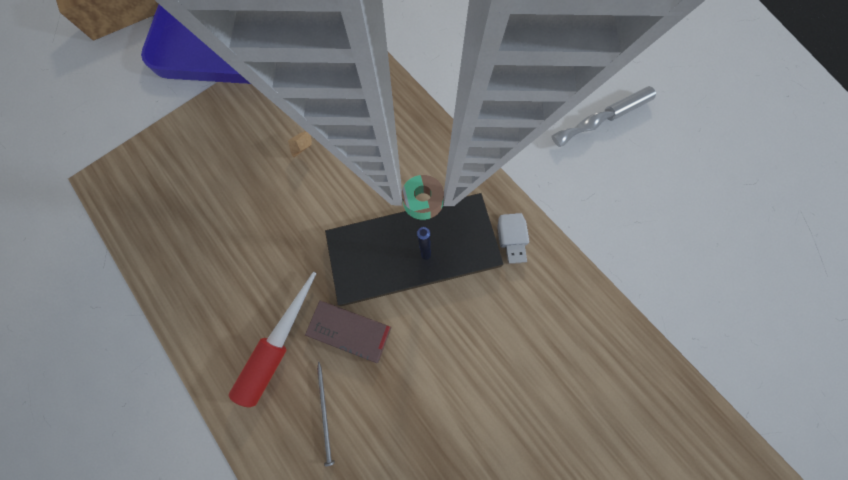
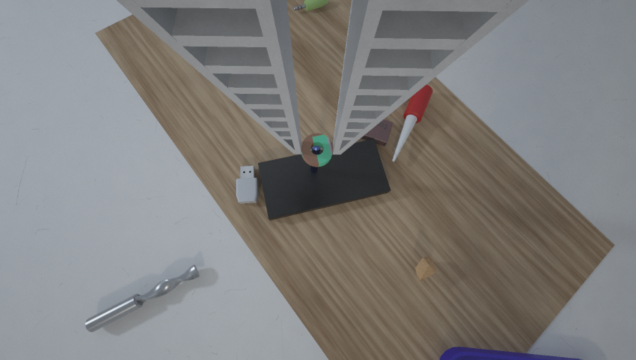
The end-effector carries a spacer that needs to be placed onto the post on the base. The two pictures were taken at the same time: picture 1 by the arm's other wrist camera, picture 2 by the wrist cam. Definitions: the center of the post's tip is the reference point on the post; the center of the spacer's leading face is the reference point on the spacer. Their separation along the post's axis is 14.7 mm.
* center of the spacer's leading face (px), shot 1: (423, 201)
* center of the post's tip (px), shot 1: (423, 232)
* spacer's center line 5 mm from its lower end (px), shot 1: (422, 196)
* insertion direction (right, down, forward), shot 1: [0.04, 0.26, 0.96]
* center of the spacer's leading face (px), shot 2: (316, 152)
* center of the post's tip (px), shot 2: (316, 145)
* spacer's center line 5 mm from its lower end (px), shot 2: (317, 149)
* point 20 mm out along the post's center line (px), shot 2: (317, 131)
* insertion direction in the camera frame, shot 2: [-0.04, 0.29, 0.96]
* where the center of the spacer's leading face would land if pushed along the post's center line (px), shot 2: (315, 160)
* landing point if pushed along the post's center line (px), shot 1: (424, 211)

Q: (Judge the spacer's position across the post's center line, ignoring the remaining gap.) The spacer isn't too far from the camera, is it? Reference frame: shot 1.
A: Yes, it is.

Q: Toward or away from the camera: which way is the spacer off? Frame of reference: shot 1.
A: Away from the camera

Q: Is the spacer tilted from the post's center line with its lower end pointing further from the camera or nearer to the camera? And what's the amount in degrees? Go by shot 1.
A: 6° nearer

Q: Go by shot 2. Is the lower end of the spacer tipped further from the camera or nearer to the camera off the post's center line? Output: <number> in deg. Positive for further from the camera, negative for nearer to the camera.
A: 6
